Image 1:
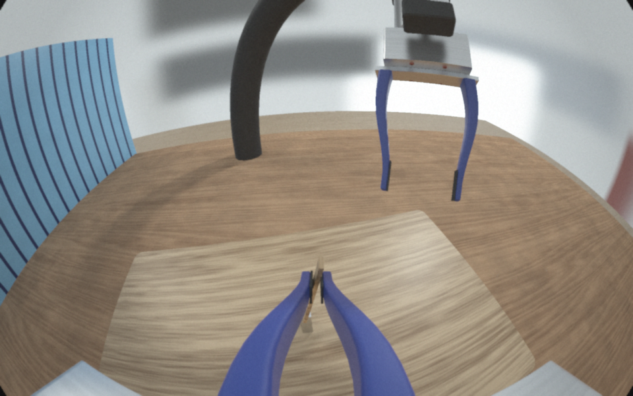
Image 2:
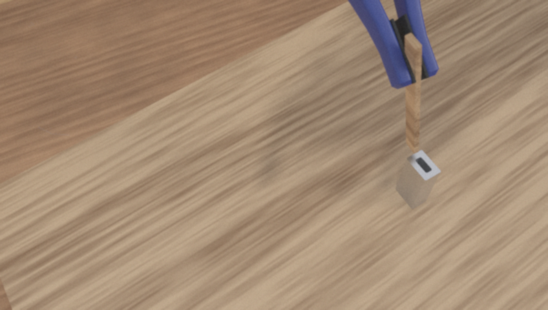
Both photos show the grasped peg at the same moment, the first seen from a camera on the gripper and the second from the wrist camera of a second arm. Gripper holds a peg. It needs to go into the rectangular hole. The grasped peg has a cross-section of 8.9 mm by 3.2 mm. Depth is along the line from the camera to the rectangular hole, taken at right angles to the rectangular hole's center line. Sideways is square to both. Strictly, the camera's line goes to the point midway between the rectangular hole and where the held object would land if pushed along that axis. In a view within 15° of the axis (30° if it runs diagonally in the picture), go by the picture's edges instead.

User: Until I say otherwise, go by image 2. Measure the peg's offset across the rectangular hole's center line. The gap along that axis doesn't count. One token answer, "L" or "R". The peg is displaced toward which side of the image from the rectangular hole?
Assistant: L

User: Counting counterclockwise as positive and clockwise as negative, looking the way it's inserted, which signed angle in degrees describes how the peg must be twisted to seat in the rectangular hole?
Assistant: 7.8°

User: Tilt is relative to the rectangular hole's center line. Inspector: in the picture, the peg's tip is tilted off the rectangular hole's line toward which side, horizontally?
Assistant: Right

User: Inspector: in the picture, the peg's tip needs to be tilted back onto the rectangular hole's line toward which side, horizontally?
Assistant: Left

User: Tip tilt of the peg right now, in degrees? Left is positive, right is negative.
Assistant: -9.4°

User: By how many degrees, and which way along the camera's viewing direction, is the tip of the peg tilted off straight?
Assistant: 6.1° away from the camera

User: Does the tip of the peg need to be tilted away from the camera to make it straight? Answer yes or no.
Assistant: no

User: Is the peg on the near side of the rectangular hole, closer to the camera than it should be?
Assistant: No
